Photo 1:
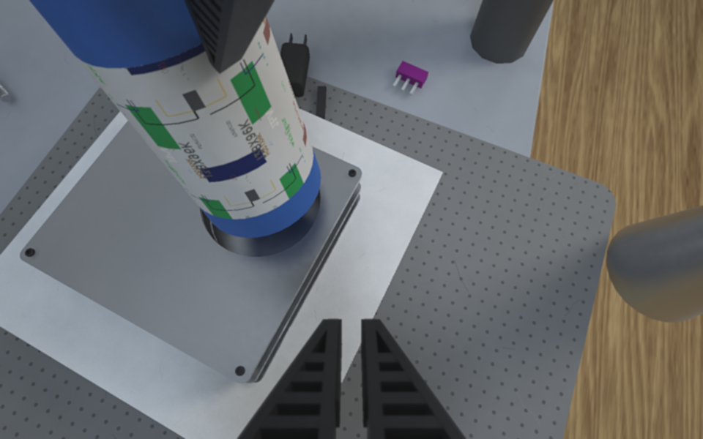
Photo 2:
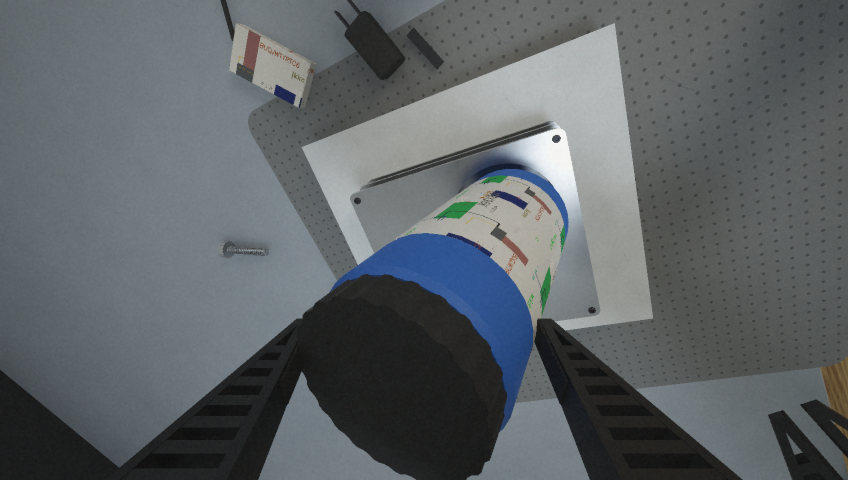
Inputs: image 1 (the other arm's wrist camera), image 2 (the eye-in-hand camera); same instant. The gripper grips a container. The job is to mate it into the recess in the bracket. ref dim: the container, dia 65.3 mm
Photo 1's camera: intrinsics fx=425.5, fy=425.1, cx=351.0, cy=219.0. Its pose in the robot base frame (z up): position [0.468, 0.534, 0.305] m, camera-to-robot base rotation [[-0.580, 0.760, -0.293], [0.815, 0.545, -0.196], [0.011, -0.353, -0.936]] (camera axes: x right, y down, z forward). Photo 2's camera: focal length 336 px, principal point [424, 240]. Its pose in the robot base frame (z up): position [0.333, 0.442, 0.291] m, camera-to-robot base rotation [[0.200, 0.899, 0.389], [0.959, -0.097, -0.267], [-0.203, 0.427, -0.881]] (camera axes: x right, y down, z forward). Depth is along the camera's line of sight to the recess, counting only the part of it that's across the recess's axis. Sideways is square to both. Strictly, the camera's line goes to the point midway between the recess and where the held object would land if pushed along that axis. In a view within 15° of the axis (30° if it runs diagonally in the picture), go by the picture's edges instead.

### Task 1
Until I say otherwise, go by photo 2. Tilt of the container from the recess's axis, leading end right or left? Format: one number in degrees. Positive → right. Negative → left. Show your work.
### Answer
Leading end at [511, 221]
50 mm back along its center line: [486, 254]
If it were straight, that would be at [514, 260]
The difference has a component of 27.3 px left
At about 2.09 px/mm, that's 27.3 / 2.09 = 13.1 mm
Its tail end leans asin(13.1 / 50) = 15° that way, so its leading end points right
Answer: 15

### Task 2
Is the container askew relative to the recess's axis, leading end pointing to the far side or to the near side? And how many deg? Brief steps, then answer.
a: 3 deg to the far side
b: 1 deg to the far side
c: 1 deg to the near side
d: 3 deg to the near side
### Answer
Leading end at [511, 221]
50 mm back along its center line: [486, 254]
If it were straight, that would be at [514, 260]
The difference has a component of 4.8 px to the near side
At about 1.81 px/mm, that's 4.8 / 1.81 = 2.7 mm
Its tail end leans asin(2.7 / 50) = 3° that way, so its leading end points to the far side
Answer: a
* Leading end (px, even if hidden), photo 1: [263, 187]
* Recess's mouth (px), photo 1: [260, 198]
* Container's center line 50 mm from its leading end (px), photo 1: [226, 121]
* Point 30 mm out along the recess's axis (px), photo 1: [249, 175]
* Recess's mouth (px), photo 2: [505, 216]
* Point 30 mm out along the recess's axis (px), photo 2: [505, 234]
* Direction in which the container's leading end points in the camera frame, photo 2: [0.46, -0.38, 0.81]
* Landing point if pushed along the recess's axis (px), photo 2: [510, 212]
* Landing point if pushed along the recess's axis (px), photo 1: [268, 199]
